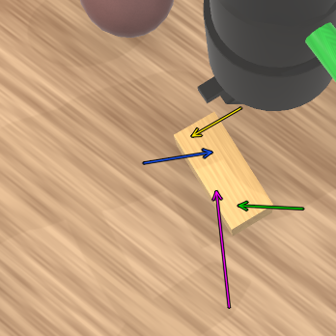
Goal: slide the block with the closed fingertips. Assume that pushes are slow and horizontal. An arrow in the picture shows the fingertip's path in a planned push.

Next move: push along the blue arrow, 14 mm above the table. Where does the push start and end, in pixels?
From (143, 163) to (211, 152)

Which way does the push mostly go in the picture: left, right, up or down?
right

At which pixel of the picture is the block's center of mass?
(223, 174)

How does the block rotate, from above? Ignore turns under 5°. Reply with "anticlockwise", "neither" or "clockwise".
clockwise
